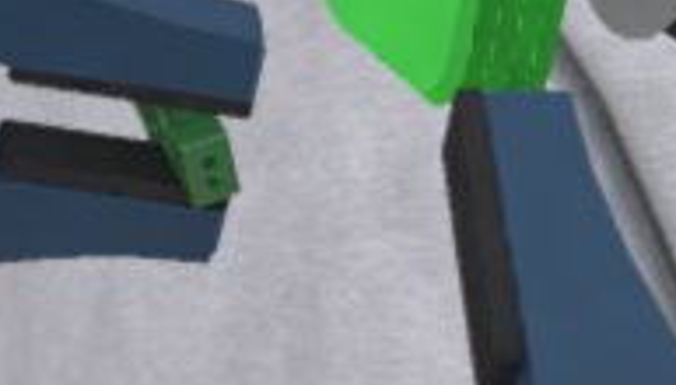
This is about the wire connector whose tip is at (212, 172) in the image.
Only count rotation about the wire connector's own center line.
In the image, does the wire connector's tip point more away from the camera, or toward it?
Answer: toward
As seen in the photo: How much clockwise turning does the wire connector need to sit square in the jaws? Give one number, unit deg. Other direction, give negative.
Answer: +24
